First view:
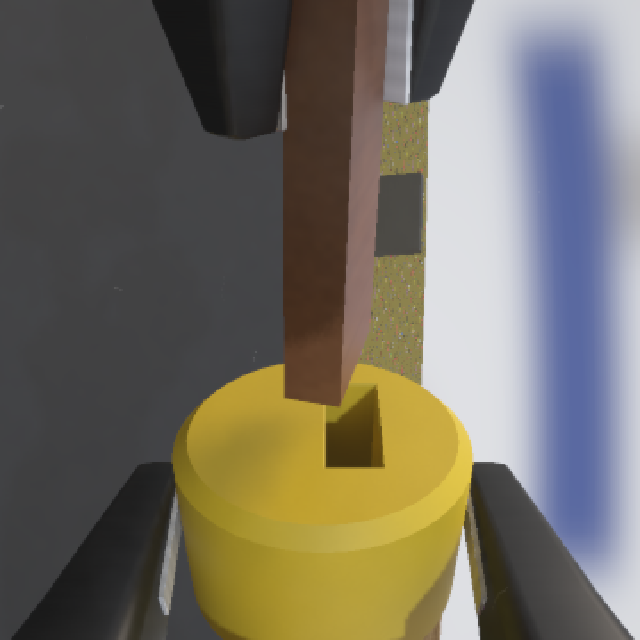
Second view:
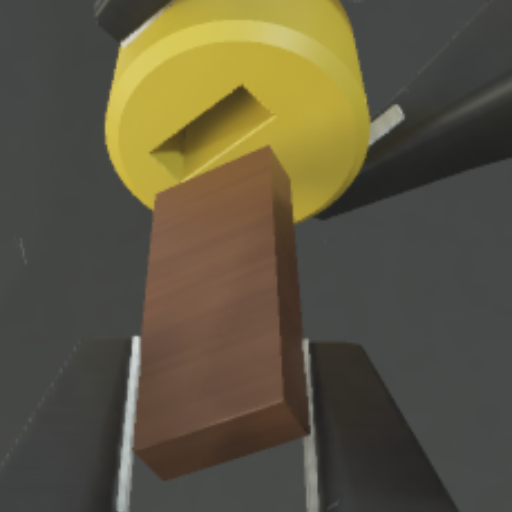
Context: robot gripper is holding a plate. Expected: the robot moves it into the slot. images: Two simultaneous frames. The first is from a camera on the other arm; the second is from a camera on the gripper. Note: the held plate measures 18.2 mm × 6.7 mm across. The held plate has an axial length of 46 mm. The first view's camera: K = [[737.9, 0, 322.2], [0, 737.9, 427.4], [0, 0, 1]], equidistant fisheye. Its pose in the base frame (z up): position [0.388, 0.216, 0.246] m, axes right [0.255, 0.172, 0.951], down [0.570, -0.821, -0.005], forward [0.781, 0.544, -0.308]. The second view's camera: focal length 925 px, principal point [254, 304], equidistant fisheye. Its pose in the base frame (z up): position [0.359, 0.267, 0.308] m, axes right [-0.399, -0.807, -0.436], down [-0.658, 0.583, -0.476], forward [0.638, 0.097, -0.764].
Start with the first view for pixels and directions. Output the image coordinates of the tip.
[330, 363]
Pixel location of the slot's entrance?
[351, 422]
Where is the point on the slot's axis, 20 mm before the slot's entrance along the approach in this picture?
[355, 286]
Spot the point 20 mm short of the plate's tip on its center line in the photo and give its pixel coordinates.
[335, 216]
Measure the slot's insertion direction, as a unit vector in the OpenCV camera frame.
[0.00, 0.81, 0.59]
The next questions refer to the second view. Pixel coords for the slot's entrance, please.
[210, 135]
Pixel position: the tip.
[222, 185]
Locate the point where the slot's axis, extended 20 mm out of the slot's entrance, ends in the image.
[206, 222]
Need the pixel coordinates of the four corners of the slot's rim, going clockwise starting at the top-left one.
[149, 154], [242, 85], [274, 116], [181, 182]
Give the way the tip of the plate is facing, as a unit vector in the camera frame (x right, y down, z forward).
[-0.02, -0.69, 0.72]
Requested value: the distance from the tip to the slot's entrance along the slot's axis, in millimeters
9
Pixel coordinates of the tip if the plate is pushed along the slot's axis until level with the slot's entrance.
[223, 148]
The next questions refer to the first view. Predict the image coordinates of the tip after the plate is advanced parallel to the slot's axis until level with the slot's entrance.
[329, 421]
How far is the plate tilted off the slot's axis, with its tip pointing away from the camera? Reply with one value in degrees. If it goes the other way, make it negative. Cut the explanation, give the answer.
2
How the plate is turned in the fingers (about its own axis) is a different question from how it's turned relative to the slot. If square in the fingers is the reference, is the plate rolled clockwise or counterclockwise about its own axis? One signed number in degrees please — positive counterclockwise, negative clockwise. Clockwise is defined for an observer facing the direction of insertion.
29
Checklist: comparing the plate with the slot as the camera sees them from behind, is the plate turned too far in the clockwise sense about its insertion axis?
Yes
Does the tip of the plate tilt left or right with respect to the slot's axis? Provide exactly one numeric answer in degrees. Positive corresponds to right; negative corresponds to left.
-1
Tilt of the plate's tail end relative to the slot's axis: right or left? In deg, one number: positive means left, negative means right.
-1
